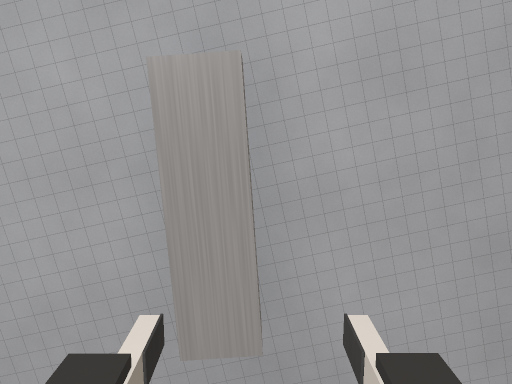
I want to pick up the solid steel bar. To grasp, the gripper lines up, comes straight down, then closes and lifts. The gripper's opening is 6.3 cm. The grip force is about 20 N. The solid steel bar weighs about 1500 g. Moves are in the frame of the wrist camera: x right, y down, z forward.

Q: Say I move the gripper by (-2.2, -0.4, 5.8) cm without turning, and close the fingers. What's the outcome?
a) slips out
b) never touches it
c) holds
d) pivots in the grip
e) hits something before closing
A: d

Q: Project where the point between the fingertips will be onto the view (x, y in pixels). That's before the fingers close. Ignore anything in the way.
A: (208, 282)

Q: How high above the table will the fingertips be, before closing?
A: 2.6 cm

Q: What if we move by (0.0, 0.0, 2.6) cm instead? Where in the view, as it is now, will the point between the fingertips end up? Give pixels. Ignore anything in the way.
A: (254, 308)

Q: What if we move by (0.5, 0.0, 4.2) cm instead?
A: (265, 298)

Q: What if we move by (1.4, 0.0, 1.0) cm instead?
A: (291, 320)

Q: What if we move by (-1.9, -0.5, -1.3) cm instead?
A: (193, 326)

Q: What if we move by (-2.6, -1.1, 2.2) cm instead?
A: (188, 284)

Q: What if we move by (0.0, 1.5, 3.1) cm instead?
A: (254, 340)

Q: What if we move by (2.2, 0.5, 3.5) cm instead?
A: (304, 313)

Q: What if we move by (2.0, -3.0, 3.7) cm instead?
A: (299, 233)
